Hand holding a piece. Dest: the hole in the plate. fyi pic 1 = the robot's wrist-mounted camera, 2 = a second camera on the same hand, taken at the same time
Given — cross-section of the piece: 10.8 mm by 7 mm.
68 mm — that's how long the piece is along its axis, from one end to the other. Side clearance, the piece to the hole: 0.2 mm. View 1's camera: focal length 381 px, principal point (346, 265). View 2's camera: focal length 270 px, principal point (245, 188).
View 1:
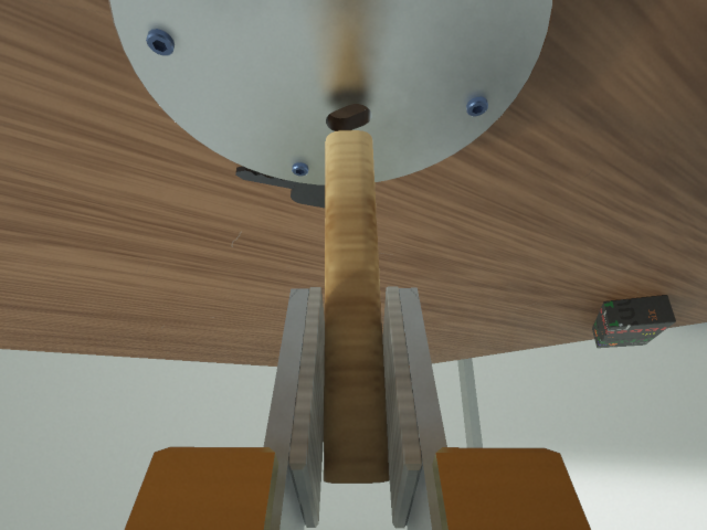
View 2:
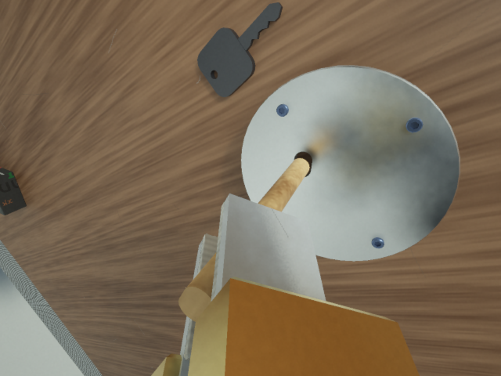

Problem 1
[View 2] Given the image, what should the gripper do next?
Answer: Turn the piece 27.5° anticlockwise, as seen from its tail end. Then push it straight in.
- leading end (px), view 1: (349, 141)
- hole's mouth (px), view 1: (348, 118)
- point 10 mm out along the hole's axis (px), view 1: (348, 153)
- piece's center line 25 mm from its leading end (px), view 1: (351, 239)
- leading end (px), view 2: (297, 170)
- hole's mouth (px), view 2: (302, 164)
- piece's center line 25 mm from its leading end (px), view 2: (275, 200)
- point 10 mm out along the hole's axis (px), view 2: (295, 173)
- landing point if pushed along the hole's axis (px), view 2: (302, 164)
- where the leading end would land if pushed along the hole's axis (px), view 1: (348, 119)
